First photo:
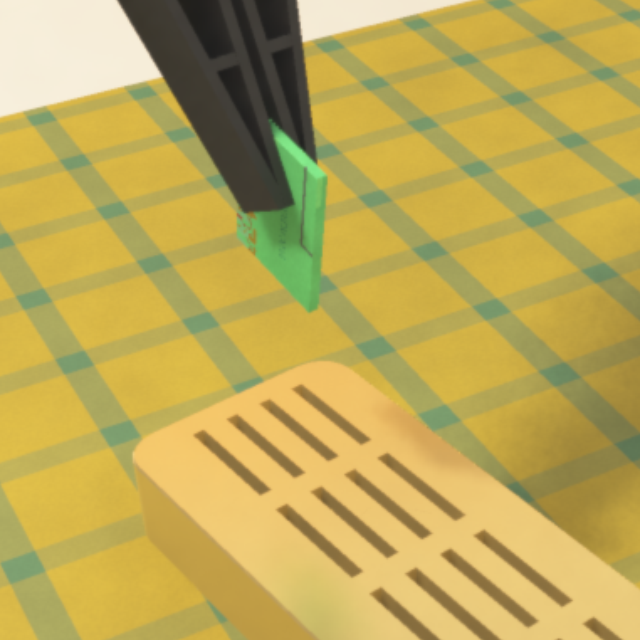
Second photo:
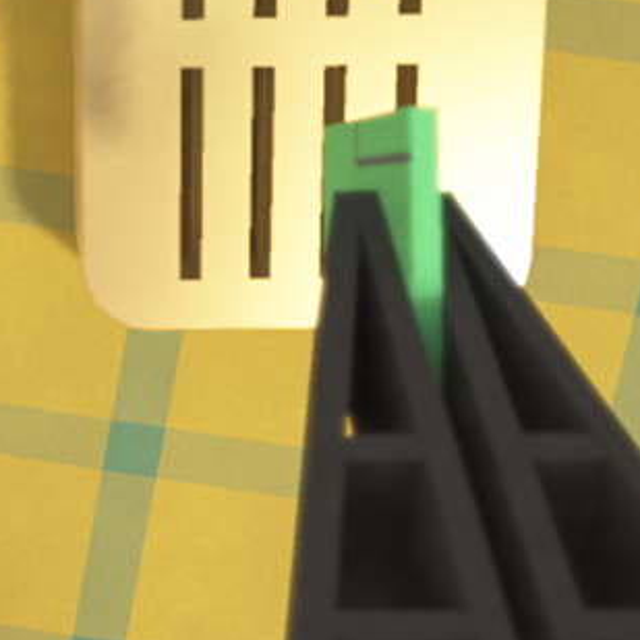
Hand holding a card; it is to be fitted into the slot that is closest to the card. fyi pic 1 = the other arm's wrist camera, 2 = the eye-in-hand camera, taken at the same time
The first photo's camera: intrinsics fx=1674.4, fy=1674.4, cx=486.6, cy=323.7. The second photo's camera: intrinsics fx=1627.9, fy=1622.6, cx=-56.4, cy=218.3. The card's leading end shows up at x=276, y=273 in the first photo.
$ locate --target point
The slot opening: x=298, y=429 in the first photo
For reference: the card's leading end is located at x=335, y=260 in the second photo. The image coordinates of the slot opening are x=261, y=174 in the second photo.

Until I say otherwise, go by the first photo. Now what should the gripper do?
Tilt the card's rear end 6° left and 12° away from the camera, pivoting on its leading end. Shift the card 1 mm right and 1 mm away from the camera. Then push it straight in.
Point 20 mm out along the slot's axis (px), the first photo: x=289, y=346
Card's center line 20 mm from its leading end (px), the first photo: x=280, y=191
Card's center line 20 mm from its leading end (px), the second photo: x=387, y=270
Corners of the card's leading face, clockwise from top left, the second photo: x=322, y=127, x=345, y=126, x=349, y=394, x=325, y=394
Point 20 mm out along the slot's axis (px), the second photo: x=291, y=216
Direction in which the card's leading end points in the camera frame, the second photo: [0.04, -0.01, 1.00]
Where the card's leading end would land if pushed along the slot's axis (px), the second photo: x=272, y=173
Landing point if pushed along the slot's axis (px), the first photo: x=293, y=431
